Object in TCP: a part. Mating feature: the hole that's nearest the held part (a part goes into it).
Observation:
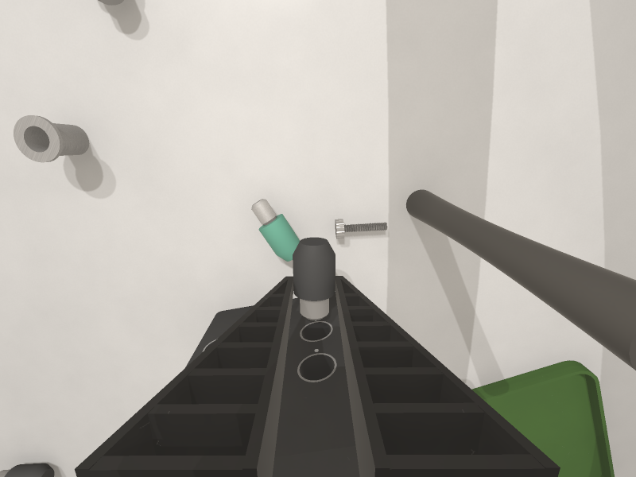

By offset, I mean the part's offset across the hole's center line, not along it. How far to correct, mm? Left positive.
1.0 mm

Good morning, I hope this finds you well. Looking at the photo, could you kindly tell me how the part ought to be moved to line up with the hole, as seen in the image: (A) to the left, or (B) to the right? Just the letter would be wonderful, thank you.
A

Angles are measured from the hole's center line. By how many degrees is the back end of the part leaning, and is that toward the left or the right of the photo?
10°, toward the right.

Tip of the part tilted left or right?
Left
